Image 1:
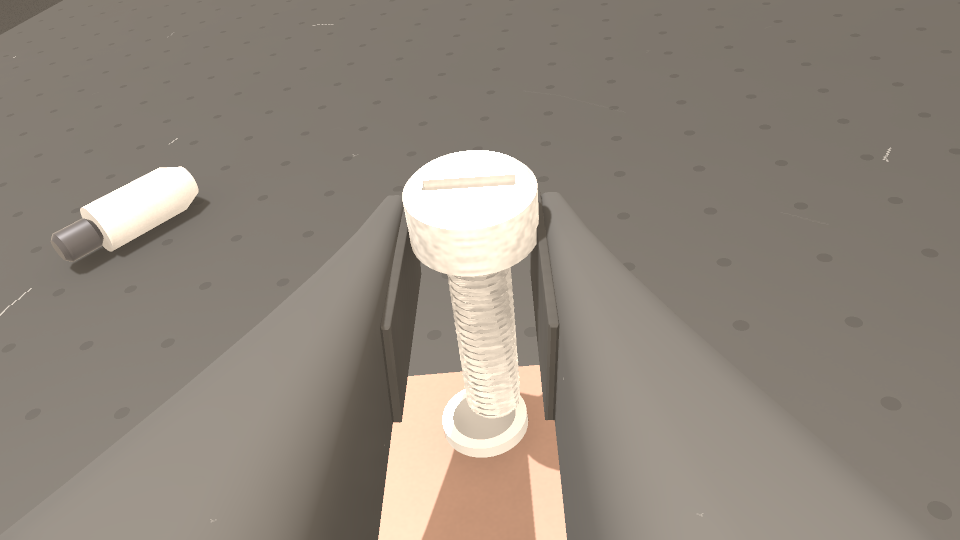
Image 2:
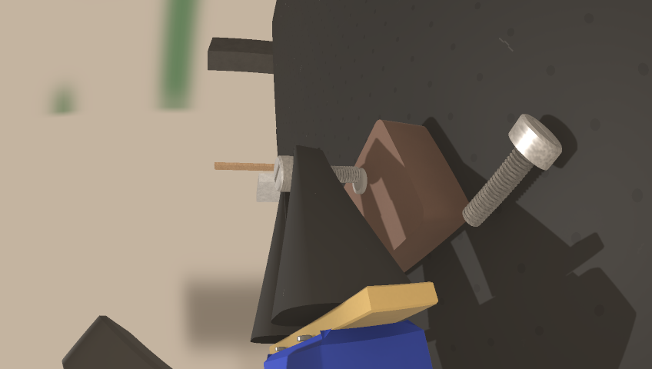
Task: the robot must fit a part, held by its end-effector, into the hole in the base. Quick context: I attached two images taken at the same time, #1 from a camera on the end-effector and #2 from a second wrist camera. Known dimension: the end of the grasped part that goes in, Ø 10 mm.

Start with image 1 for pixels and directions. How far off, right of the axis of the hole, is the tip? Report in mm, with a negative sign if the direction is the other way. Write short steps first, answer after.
Tip at (493, 397), hole at (484, 414)
Gap along the axis ≈ 0.5 mm
Pushed straight in, it lands at (494, 400)
Its miss has a component of 12.5 px right
Scale that way ≈ 5.53 px/mm
Offset = 12.5 / 5.53 = 2.3 mm
Answer: 2.3

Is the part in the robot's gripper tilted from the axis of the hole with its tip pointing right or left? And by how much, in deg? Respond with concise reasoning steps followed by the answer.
Tip at (493, 397)
30 mm back along its center line: (479, 274)
If it were straight, that would be at (469, 267)
The difference has a component of 8.5 px right
At about 6.41 px/mm, that's 8.5 / 6.41 = 1.3 mm
Its back end leans asin(1.3 / 30) = 2° that way, so its tip points left
Answer: Left, 2 degrees

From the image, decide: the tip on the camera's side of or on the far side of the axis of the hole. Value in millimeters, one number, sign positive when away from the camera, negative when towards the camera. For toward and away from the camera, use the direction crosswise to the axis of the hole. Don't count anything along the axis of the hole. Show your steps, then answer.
Image 1: tip at (493, 397), hole at (484, 414)
Image 2: tip at (356, 174), hole at (357, 180)
Let g be the gap along the axis, d the offset away from image 1's camera, and s the offset to the right in image 1
s ≈ 2.3 mm
In image 1 it looks 2.5 mm out along the axis: 0.67 g + 0.74 d - 0.01 s = 2.5
In image 2 it looks 0.8 mm out along the axis: 0.91 g + 0.32 d - 0.28 s = 0.8
Solving: g = 0.6 mm, d = 2.9 mm
Answer: 2.9

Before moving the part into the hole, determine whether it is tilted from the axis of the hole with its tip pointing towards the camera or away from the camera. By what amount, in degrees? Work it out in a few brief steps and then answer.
Tip at (493, 397)
30 mm back along its center line: (479, 274)
If it were straight, that would be at (469, 267)
The difference has a component of 8.6 px towards the camera
At about 3.82 px/mm, that's 8.6 / 3.82 = 2.3 mm
Its back end leans asin(2.3 / 30) = 4° that way, so its tip points away from the camera
Answer: Away, 4 degrees

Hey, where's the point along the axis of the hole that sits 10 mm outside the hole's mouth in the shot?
(476, 375)

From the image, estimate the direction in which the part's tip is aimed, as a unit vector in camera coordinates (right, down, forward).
[0.09, 0.75, 0.65]

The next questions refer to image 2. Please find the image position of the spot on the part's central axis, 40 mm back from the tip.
(290, 173)

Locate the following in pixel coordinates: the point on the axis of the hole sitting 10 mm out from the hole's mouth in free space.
(341, 180)

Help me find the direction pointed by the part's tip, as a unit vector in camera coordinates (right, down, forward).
[0.92, 0.00, 0.38]

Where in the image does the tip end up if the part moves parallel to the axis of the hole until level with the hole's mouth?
(357, 174)

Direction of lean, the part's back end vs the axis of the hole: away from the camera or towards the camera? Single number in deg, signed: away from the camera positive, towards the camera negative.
-5

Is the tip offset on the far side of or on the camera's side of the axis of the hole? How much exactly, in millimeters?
Far side, 0.7 mm

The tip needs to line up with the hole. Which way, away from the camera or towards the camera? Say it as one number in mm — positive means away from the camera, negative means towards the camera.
-0.7
